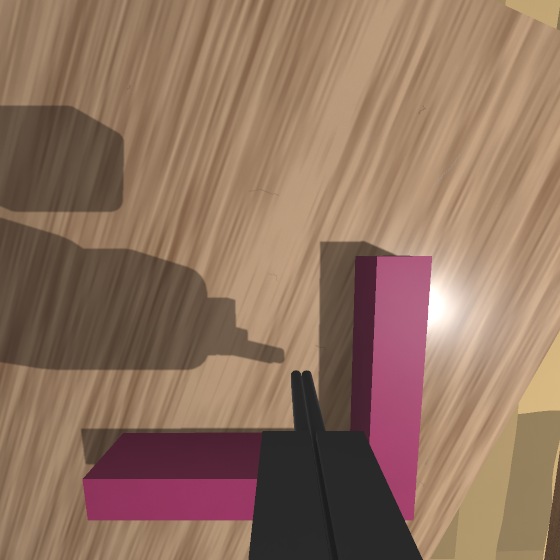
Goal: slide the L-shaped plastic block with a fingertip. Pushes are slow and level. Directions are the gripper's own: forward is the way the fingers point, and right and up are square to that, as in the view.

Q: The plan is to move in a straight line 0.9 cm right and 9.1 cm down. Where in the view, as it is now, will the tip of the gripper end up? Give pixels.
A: [314, 526]

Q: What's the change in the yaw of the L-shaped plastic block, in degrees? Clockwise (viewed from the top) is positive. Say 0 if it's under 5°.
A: 0

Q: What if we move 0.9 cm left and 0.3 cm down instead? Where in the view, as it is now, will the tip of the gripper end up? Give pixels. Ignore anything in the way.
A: [283, 381]
